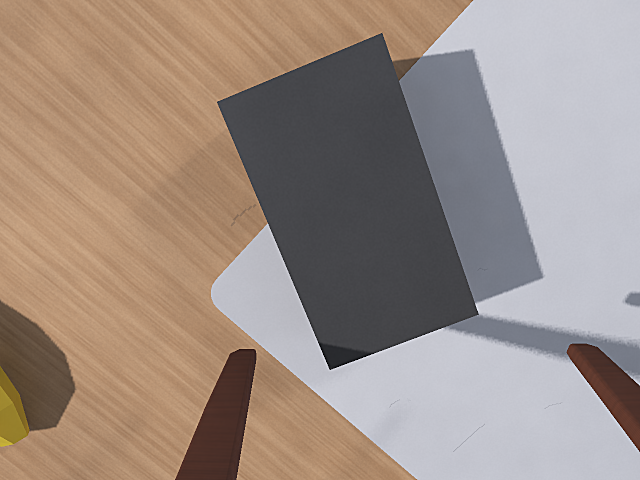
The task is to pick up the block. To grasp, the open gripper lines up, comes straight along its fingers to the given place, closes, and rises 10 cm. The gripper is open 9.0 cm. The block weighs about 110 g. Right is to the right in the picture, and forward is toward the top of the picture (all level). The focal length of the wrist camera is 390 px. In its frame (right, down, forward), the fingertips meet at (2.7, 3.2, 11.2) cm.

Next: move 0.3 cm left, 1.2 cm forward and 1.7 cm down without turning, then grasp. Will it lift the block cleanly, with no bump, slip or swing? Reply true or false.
true

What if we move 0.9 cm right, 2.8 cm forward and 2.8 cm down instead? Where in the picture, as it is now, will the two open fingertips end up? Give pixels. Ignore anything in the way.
(291, 242) and (550, 238)
